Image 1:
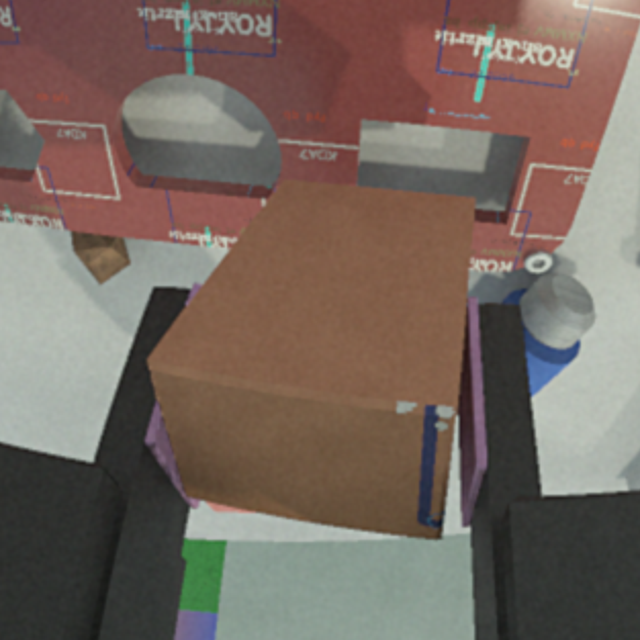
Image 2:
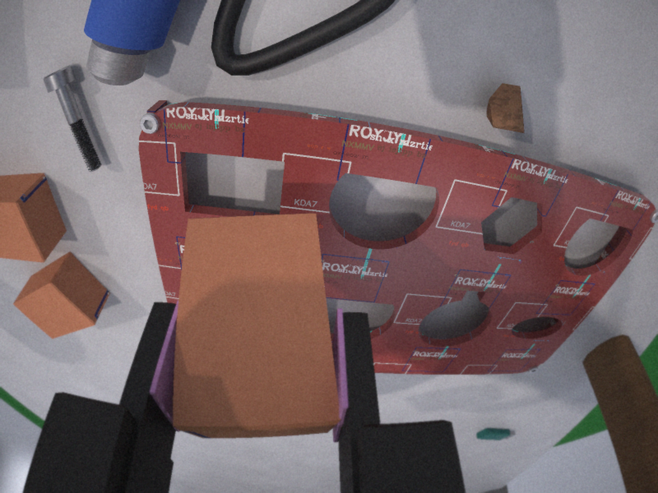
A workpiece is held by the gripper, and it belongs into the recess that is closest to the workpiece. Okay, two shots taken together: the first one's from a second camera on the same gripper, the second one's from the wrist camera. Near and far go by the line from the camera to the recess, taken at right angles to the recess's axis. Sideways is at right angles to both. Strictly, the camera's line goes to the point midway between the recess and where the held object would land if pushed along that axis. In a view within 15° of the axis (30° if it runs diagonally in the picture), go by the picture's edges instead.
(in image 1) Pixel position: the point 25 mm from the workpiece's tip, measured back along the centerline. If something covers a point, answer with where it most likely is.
[347, 329]
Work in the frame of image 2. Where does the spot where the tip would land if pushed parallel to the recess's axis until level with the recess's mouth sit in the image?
[265, 194]
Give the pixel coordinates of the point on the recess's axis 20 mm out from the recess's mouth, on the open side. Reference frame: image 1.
[442, 243]
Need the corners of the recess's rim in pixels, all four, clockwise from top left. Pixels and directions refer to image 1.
[361, 119], [530, 136], [506, 224], [354, 211]
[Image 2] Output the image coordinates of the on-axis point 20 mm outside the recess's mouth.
[215, 225]
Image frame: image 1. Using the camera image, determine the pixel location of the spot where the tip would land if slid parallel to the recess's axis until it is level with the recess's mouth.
[382, 166]
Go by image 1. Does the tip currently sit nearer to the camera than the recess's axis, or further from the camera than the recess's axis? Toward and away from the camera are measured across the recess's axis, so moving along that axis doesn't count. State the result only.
Nearer
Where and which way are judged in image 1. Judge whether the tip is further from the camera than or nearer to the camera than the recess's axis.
Nearer
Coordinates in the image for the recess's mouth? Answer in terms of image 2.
[230, 188]
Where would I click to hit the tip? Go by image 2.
[254, 239]
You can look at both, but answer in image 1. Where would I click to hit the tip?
[377, 245]
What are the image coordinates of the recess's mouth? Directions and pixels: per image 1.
[439, 175]
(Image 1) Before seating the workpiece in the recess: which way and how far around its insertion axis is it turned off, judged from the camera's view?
counterclockwise 5°
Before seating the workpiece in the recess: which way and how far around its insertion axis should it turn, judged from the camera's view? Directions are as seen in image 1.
clockwise 5°
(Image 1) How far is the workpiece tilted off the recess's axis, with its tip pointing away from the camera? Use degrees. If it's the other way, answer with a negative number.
15
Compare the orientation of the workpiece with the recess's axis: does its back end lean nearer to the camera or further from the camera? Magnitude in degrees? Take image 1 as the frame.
Nearer, 15°
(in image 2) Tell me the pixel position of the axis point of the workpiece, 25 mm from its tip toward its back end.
[255, 324]
